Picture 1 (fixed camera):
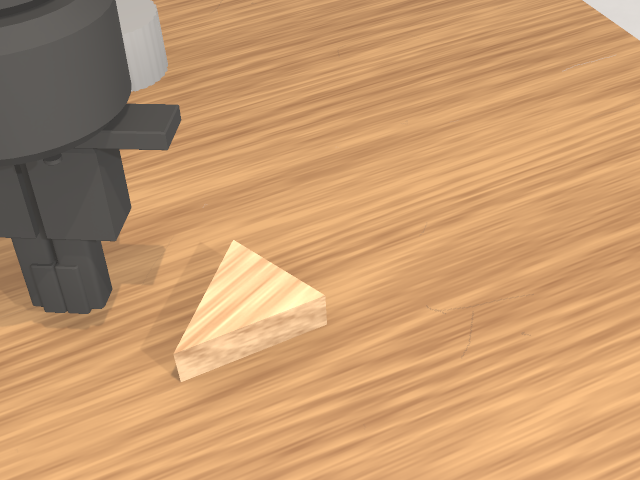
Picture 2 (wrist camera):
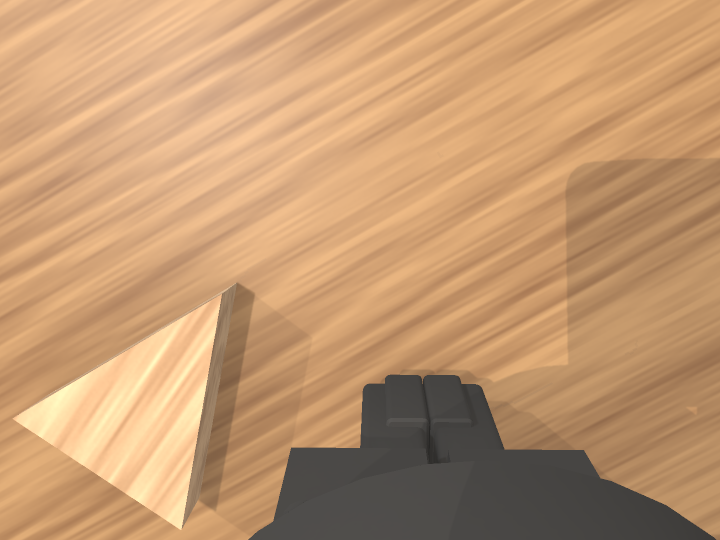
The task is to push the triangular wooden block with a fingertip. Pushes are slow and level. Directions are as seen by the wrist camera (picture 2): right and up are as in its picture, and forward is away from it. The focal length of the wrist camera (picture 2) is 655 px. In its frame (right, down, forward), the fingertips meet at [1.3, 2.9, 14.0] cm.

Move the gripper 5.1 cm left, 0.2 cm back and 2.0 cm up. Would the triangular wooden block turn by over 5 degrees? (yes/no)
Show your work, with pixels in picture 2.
The push goes from [421, 405] to [182, 313].
In picture 2, it goes mostly left.
The center of mass is at [149, 404]. Projected to the push's height, it's at [146, 407].
The push's line passes above the center of mass.
Pushing left, above the center of mass, turns it counterclockwise.
Answer: yes
